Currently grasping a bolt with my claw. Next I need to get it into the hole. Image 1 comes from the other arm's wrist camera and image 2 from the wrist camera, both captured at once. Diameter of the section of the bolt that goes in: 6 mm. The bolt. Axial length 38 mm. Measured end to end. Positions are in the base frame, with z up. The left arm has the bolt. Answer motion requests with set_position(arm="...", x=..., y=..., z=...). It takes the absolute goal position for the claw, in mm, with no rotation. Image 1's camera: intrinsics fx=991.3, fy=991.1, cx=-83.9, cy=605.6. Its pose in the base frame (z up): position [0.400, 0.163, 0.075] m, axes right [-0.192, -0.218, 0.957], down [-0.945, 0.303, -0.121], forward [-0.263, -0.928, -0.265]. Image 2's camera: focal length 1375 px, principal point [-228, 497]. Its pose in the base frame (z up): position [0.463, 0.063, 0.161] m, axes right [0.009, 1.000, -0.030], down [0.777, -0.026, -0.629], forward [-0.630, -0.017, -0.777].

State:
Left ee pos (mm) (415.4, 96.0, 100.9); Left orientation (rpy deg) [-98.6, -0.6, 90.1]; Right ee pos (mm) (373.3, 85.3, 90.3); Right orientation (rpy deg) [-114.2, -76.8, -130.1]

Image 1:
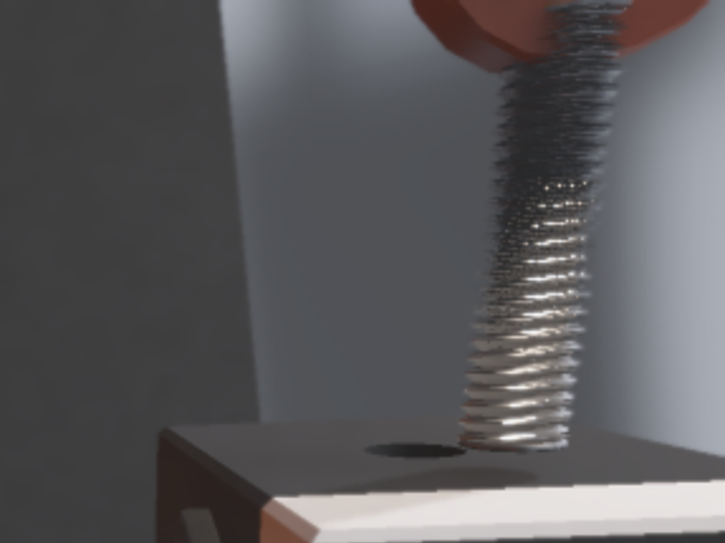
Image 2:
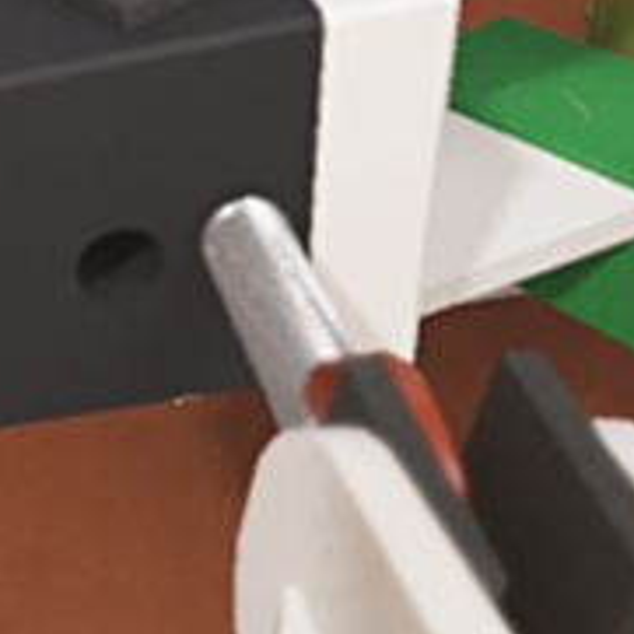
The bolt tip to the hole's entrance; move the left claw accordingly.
set_position(arm="left", x=414.4, y=87.9, z=97.3)
